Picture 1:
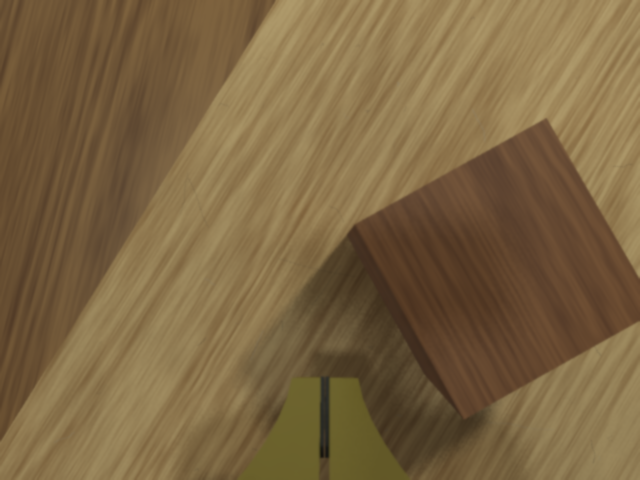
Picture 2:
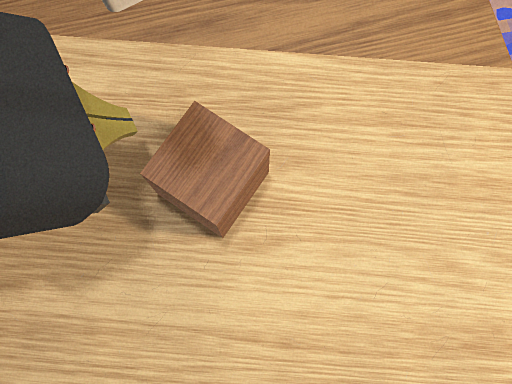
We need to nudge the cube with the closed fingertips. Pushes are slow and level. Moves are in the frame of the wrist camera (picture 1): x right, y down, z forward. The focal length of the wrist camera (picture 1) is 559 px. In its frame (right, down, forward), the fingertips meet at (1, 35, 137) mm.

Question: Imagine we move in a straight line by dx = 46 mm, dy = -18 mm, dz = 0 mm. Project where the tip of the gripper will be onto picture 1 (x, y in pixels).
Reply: (511, 311)

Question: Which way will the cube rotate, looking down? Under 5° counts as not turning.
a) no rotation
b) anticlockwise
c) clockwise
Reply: b
